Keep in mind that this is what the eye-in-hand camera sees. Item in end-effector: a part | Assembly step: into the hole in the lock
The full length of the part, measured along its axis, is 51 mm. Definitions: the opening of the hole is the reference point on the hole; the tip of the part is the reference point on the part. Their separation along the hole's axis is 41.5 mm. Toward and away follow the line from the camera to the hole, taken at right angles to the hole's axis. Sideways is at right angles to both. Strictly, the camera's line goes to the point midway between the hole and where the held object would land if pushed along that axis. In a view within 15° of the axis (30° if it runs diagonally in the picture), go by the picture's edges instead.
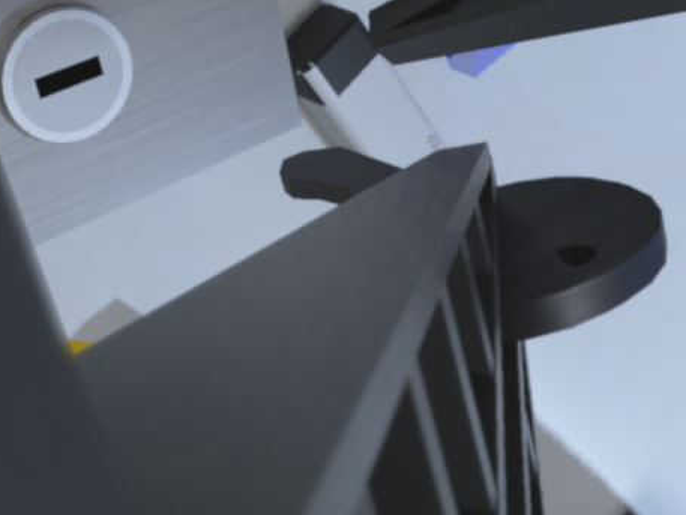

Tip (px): [296, 164]
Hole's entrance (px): [69, 76]
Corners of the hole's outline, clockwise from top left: [33, 79], [98, 55], [103, 74], [39, 99]
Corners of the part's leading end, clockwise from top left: [283, 159], [303, 150], [308, 170], [288, 178]
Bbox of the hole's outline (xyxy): [33, 55, 103, 99]
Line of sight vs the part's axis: 30 deg
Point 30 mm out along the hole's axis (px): [204, 145]
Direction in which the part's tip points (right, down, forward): [-0.63, -0.21, 0.74]
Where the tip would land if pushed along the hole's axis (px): [97, 68]
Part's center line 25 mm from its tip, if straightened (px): [454, 241]

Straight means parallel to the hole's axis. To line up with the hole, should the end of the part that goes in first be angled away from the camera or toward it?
toward

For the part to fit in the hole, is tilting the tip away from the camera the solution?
No

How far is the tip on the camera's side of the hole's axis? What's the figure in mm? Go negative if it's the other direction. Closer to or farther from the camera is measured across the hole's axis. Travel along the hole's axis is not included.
-3

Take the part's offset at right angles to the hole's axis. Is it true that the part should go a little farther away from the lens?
No

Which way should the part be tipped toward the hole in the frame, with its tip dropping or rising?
rising

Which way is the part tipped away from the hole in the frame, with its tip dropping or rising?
dropping
